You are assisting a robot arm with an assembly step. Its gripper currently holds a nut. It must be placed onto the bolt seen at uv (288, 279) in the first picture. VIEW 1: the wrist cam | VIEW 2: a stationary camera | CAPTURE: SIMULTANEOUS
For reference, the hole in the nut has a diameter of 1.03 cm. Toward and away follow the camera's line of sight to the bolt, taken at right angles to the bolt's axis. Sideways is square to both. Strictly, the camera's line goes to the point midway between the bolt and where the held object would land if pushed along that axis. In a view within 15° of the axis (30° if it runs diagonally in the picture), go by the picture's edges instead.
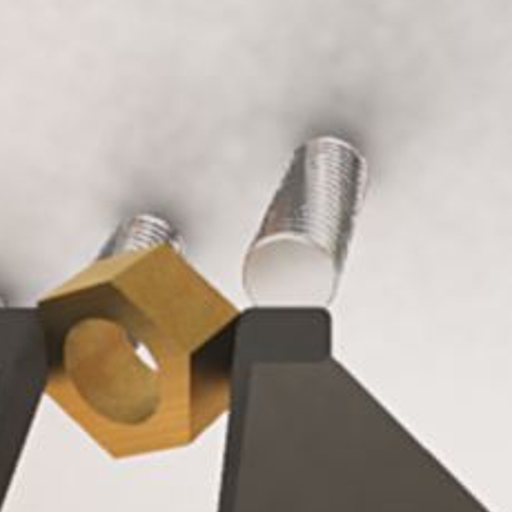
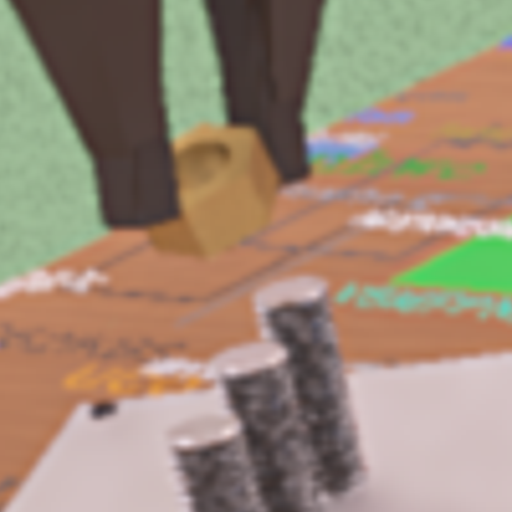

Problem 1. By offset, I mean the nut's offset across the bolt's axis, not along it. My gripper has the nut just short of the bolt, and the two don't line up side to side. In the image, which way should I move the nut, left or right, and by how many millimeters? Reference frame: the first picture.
Right, 8.6 mm
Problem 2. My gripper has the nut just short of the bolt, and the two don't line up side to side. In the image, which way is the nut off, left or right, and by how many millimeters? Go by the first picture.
Left, 8.6 mm
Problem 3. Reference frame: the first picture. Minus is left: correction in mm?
8.6 mm
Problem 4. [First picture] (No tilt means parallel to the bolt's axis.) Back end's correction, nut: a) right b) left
a
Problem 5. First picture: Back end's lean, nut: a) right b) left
b
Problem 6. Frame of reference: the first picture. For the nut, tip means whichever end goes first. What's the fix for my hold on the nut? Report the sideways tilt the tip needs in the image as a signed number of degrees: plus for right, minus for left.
-17.6°
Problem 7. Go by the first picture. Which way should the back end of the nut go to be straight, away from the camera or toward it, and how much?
Toward the camera, 10.4 degrees.
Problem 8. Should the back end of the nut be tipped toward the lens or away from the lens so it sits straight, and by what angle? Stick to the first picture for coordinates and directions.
Toward the lens, 10.4°
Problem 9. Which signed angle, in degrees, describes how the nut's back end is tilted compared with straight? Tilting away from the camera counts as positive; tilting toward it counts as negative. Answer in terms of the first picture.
+10.4°
